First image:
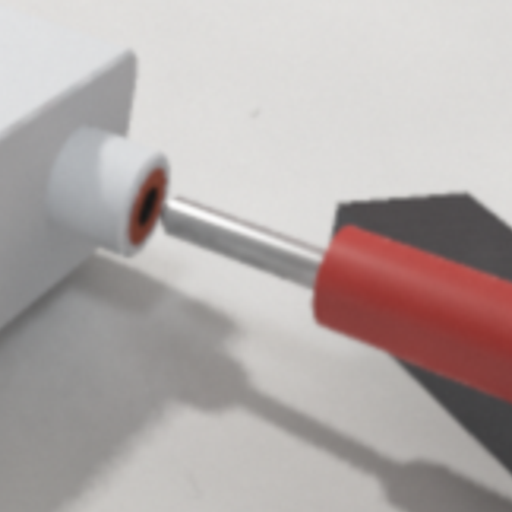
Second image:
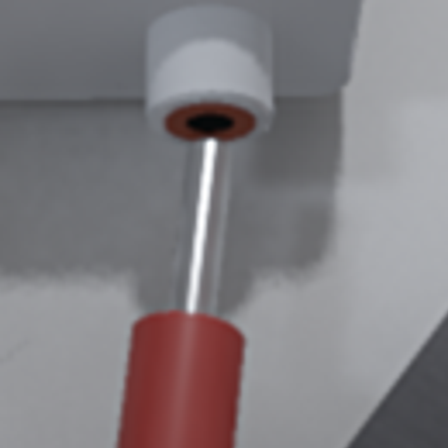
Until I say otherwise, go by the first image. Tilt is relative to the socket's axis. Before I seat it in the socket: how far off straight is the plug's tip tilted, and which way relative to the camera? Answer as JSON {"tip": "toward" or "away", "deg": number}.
{"tip": "away", "deg": 8}
